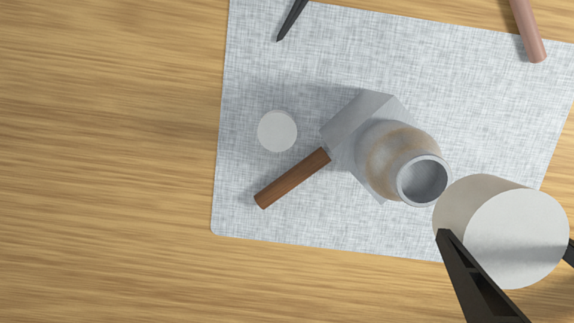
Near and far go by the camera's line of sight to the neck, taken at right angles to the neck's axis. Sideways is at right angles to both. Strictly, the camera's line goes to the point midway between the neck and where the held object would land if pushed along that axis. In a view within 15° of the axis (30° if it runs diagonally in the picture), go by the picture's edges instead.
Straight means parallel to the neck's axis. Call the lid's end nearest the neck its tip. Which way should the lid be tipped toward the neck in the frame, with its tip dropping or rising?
rising

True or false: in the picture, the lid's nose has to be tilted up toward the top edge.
True

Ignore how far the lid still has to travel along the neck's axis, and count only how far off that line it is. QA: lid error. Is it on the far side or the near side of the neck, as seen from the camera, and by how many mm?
Far side, 2 mm

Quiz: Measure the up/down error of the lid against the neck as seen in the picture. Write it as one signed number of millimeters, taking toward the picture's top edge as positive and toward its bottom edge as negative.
+2 mm

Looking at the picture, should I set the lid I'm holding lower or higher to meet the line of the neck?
lower
